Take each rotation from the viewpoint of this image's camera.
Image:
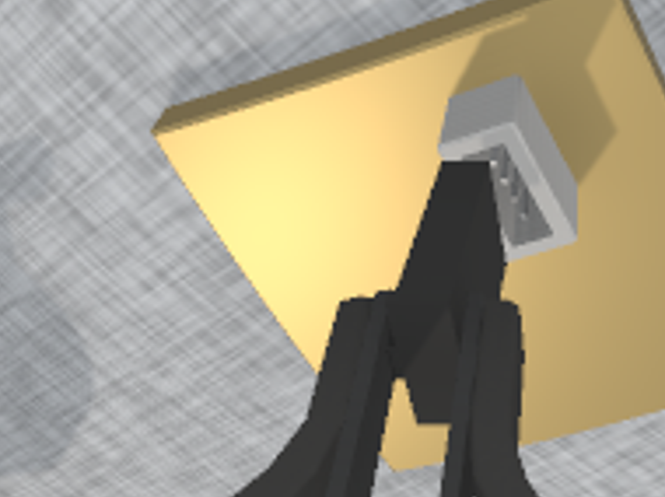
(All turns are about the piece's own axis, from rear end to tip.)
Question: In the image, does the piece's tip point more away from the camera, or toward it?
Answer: away

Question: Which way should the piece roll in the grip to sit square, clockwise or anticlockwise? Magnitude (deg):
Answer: clockwise, 4°
